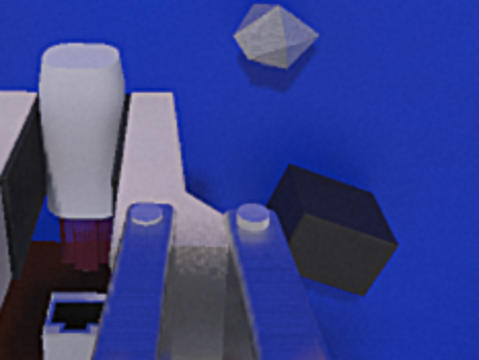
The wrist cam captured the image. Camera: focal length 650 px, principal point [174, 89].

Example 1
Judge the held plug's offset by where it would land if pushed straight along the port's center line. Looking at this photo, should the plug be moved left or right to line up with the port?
It should be moved left.
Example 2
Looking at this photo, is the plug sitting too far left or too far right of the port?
It's sitting too far right.
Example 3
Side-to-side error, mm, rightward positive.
3.4 mm
